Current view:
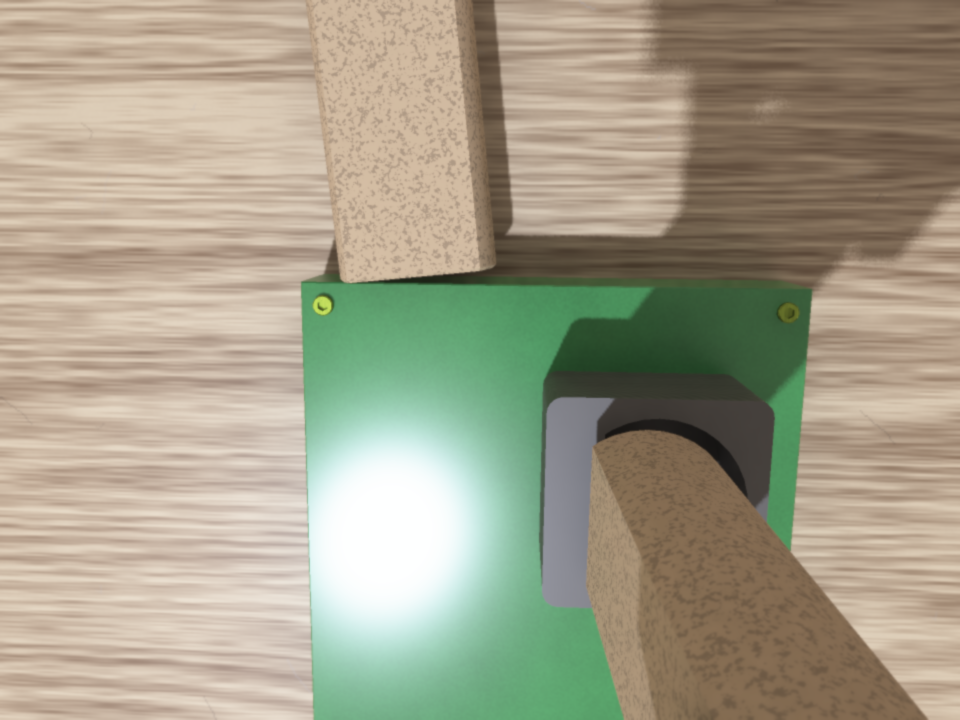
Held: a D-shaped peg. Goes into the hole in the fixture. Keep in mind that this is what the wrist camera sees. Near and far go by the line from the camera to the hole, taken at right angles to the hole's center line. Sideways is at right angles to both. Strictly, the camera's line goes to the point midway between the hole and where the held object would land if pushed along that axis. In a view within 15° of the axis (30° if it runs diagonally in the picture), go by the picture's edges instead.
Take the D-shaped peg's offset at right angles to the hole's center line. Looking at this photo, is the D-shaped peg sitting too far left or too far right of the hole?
It's sitting too far left.

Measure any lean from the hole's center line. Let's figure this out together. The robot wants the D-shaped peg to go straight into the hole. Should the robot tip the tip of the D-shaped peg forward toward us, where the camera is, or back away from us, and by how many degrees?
Back away from us, 5 degrees.

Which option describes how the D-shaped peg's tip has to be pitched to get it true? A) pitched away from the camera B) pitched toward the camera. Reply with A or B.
A

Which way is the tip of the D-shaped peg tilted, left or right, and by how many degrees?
Left, 2 degrees
